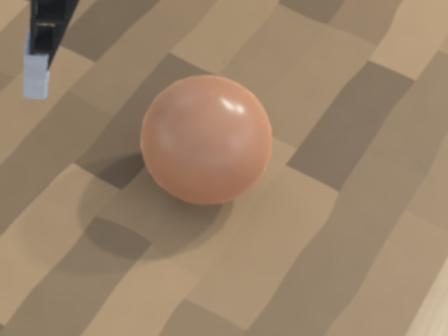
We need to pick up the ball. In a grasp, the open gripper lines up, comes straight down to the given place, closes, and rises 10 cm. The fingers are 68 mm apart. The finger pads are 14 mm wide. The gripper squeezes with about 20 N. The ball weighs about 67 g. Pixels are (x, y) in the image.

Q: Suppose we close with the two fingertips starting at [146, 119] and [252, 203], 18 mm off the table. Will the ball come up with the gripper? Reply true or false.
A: true
